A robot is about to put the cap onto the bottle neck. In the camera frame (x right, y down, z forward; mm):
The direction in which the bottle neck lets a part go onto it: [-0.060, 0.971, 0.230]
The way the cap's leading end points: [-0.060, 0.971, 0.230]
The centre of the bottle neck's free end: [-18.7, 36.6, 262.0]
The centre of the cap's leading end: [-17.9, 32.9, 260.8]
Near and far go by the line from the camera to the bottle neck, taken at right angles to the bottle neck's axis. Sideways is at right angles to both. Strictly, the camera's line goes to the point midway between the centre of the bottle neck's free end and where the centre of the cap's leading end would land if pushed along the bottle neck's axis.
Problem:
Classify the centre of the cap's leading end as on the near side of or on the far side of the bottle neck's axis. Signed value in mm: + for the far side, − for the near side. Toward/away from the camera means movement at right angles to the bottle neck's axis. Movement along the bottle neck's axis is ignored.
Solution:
-0.4
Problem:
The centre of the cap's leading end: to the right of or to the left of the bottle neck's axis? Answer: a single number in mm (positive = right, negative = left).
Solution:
+0.5
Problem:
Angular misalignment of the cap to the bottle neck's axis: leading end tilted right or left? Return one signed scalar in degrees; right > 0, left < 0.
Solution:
0.0
